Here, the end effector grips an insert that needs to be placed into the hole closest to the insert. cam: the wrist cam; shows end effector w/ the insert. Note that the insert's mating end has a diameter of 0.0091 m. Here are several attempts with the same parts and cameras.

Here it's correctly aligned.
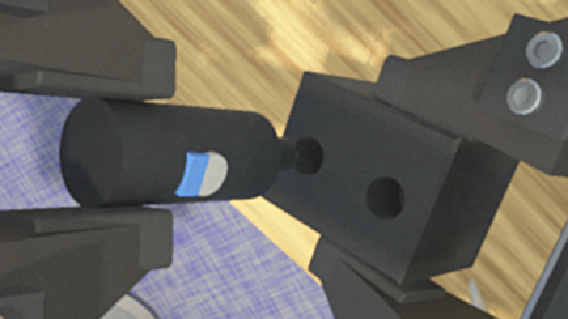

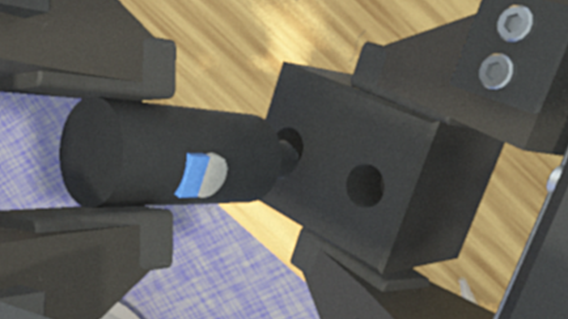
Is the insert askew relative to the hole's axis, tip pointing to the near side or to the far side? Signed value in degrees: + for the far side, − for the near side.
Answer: 0

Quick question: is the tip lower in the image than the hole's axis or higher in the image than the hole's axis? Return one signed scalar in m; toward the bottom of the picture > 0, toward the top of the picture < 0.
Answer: 0.0030

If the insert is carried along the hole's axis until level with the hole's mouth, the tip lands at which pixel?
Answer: (295, 160)

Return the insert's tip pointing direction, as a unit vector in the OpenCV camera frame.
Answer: [0.70, 0.03, 0.71]

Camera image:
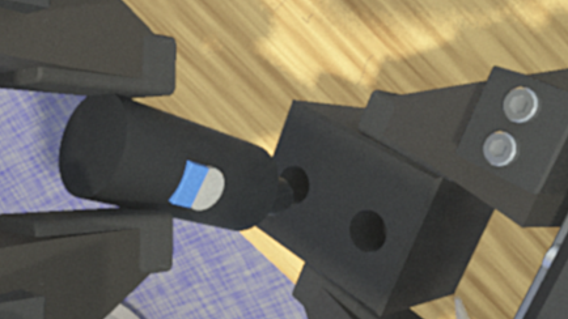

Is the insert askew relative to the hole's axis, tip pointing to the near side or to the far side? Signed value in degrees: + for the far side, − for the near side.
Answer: 2

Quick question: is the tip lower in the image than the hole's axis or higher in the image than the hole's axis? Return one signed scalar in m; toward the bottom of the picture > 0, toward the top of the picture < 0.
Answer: 0.0032

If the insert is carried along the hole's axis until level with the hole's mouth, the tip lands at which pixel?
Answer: (305, 197)

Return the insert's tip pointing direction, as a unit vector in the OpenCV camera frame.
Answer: [0.67, 0.22, 0.70]
